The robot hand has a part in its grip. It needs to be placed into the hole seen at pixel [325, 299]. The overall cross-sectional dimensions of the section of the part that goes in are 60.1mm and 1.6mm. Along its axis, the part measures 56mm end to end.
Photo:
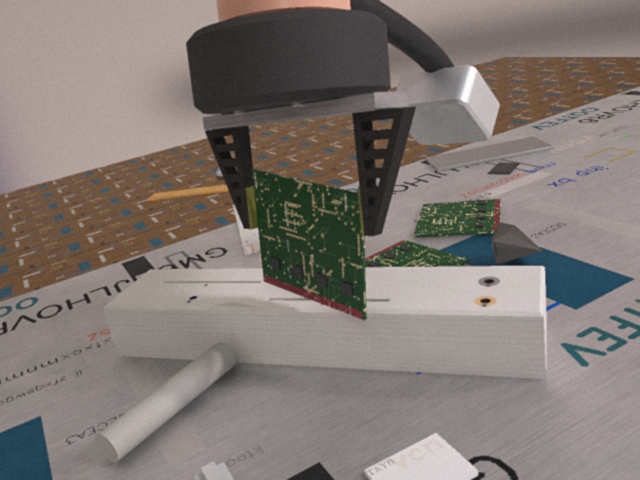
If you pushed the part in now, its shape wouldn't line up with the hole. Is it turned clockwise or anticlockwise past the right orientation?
It's turned clockwise past it.
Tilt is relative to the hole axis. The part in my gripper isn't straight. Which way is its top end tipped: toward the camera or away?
Toward the camera.
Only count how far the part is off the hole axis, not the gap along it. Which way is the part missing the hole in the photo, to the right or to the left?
It's missing it to the left.
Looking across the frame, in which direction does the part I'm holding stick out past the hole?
To the left.
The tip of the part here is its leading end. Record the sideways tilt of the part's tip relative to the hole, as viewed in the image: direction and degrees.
Left, 6°
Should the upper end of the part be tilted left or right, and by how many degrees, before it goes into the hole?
Left, 6 degrees
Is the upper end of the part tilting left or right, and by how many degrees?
Right, 6 degrees
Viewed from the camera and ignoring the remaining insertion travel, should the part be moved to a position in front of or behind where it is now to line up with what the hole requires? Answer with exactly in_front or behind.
behind
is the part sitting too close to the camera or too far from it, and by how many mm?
too close to the camera, 8 mm
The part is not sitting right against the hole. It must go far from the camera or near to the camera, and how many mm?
Far from the camera, by 8 mm.
